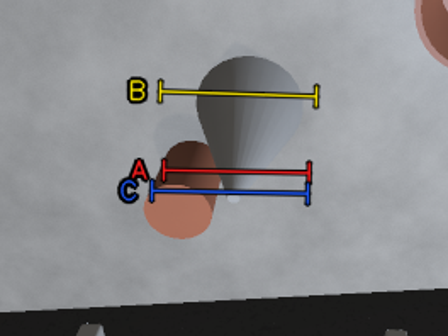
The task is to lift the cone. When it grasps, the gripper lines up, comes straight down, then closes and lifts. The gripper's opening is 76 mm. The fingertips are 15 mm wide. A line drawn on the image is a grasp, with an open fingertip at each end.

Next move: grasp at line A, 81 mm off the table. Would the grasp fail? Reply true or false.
false
